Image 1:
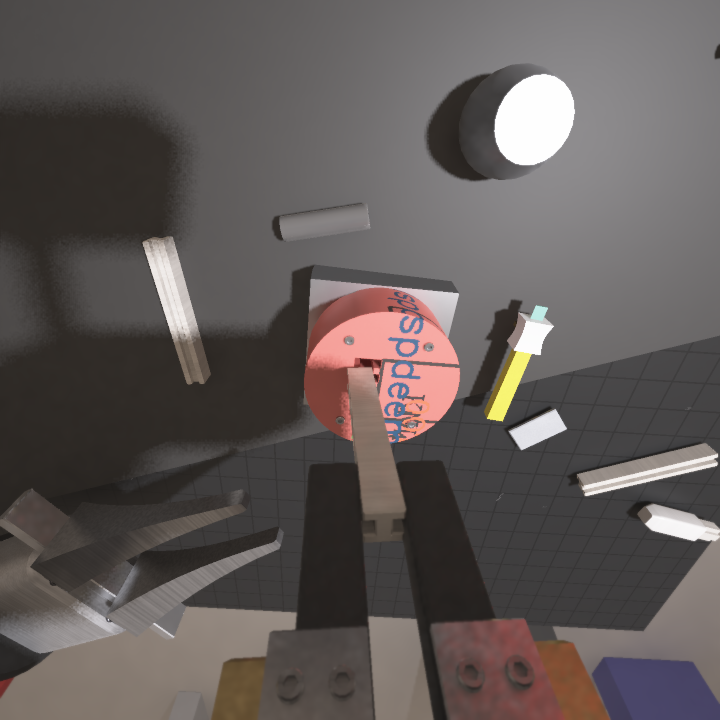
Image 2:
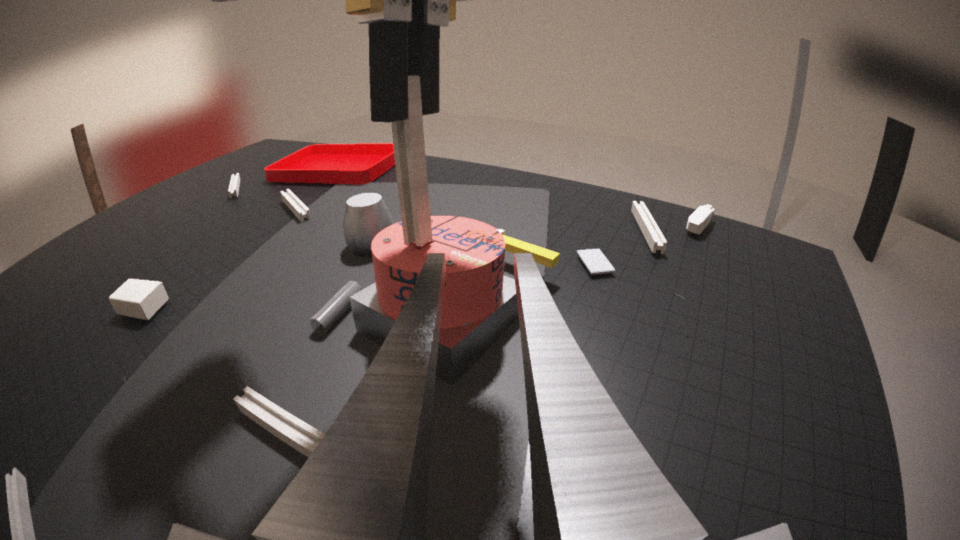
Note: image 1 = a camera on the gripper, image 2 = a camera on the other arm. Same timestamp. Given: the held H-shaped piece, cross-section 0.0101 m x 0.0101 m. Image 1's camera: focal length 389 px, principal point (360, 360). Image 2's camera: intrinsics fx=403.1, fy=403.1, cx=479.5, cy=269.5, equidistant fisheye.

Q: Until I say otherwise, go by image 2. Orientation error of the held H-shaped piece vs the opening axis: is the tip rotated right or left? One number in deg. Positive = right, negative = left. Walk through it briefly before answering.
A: Tip at (418, 242)
50 mm back along its center line: (408, 140)
If it were straight, that would be at (415, 140)
The difference has a component of 6.4 px left
At about 2.22 px/mm, that's 6.4 / 2.22 = 2.9 mm
Its tail end leans asin(2.9 / 50) = 3° that way, so its tip points right
Answer: +3
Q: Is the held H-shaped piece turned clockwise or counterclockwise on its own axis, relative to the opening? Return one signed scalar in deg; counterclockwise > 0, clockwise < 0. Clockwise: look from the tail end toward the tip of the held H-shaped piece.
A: +6
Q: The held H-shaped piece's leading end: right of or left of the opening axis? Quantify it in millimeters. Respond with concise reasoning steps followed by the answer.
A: Tip at (418, 242), opening at (418, 242)
Gap along the axis ≈ 2.0 mm
Pushed straight in, it lands at (418, 245)
Its miss has a component of 0.2 px left
Scale that way ≈ 2.01 px/mm
Offset = 0.2 / 2.01 = 0.1 mm
Answer: Left, 0.1 mm
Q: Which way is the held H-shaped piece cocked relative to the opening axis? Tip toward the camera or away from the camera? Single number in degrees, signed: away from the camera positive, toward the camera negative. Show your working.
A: If it were straight, the held H-shaped piece would be seen about 65° from end-on
It's seen about 69° from end-on
Its tail end leans 69 - 65 = 4° away from the camera, so its tip points toward the camera
Answer: -4
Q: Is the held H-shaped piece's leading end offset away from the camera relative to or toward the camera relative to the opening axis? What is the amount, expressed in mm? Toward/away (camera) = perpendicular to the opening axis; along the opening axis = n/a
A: Toward, 3.9 mm
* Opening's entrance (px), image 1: (366, 370)
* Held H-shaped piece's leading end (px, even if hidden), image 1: (359, 378)
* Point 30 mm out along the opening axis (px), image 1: (372, 413)
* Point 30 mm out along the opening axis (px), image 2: (416, 184)
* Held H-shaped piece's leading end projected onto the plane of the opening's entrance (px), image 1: (359, 375)
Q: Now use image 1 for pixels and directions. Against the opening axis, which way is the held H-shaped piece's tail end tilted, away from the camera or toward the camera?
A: Toward
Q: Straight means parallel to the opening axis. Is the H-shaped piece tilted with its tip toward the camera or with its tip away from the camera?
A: It's tilted 5° with its tip away from the camera.
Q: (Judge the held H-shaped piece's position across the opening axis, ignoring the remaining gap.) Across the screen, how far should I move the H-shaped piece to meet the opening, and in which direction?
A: 3.4 mm to the right
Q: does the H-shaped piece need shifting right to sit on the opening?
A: yes
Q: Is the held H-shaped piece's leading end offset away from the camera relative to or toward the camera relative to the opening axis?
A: Away
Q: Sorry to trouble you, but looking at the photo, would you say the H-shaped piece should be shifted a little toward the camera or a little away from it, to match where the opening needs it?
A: toward
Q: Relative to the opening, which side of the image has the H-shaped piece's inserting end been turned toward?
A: Left
